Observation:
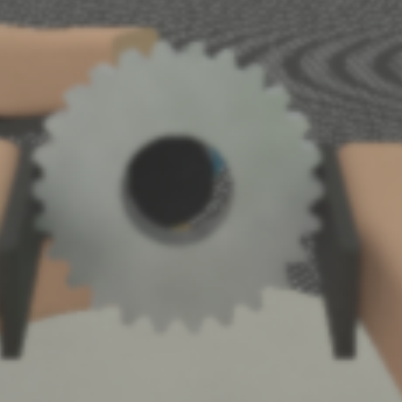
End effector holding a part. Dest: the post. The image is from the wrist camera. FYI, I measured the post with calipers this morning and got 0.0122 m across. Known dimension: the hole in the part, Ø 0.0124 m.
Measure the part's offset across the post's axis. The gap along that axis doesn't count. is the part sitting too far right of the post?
yes
